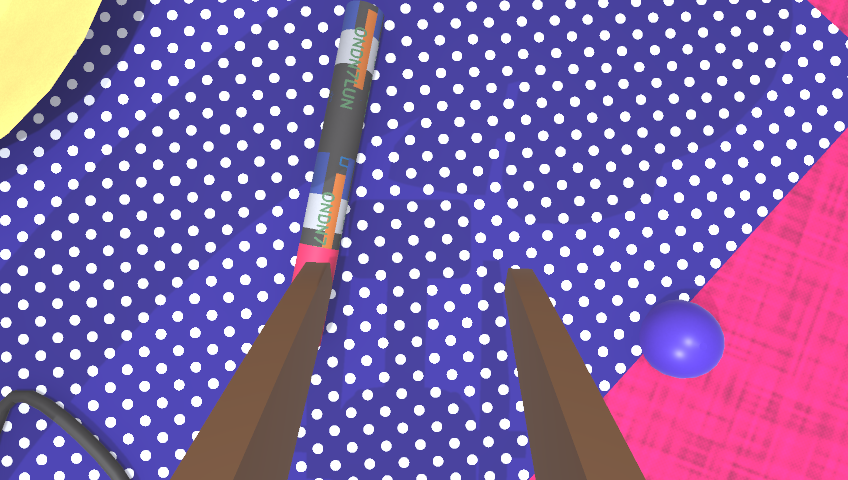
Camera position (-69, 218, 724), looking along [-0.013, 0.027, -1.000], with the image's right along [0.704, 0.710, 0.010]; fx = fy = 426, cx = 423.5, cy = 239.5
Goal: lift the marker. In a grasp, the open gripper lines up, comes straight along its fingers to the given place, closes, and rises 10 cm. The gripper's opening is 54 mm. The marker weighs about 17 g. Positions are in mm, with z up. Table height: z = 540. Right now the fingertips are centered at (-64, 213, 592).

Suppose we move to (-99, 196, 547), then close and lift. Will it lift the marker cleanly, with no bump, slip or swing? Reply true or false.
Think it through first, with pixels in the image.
Open fingertips: (264, 234) and (395, 238)
Their height above the table: 7 mm
Way in: clear.
The fingers overlap it by 14 mm from their tips.
Width at the pads: 16 mm
Once gripped, the pads press on it about 10° from head-on.
Weight: about 17 g
Center of mass: (333, 176)
The pads can hold that.
Answer: true

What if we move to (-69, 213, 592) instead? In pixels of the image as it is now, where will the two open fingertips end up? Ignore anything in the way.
(318, 260) and (493, 265)

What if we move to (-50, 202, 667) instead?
(227, 435) and (637, 446)

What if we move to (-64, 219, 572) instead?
(355, 258) and (506, 262)
